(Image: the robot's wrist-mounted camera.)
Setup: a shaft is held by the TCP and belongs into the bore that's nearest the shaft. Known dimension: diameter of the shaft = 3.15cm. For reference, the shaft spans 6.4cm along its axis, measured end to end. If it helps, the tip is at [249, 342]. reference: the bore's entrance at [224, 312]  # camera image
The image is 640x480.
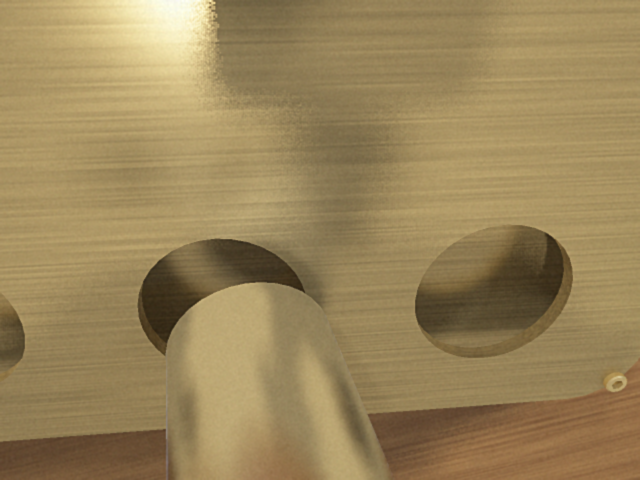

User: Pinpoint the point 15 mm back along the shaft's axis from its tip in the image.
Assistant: [262, 401]
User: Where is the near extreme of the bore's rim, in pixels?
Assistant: [229, 239]
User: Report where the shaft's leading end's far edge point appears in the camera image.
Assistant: [244, 392]
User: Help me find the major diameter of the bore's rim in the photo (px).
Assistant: 169
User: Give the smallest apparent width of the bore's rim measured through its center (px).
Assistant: 136
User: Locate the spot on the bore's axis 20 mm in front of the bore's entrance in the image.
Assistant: [215, 384]
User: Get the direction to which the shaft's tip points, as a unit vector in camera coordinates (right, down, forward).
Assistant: [-0.25, -0.51, 0.82]
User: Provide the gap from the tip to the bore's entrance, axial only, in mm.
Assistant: 5.4
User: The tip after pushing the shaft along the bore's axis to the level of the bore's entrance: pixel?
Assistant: [250, 325]
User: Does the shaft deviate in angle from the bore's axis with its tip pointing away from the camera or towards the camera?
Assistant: Towards
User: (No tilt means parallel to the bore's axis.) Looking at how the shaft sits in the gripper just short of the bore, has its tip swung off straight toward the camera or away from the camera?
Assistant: Its tip has swung 2° toward the camera.
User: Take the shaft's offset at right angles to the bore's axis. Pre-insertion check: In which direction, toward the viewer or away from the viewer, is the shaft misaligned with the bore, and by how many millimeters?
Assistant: Away from the viewer, 2.9 mm
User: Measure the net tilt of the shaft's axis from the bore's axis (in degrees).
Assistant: 10
